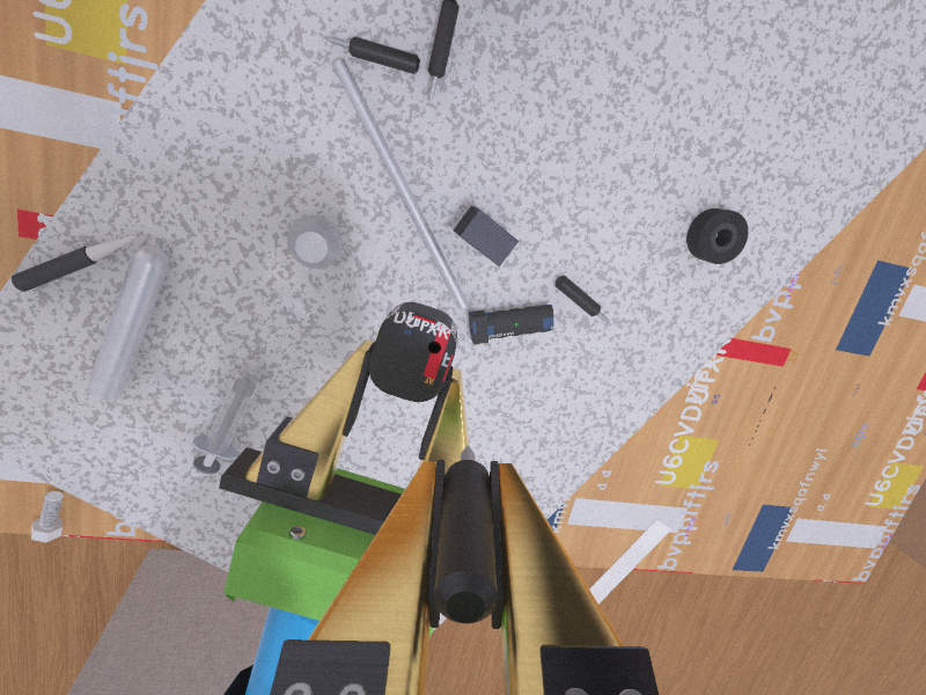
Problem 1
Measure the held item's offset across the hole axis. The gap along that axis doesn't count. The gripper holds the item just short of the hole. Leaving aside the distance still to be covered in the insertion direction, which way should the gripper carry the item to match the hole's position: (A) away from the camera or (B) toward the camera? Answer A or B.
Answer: B
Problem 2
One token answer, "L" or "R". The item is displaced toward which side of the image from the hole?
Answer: R
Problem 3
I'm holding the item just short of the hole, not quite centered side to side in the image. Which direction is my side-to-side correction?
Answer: Leftward.
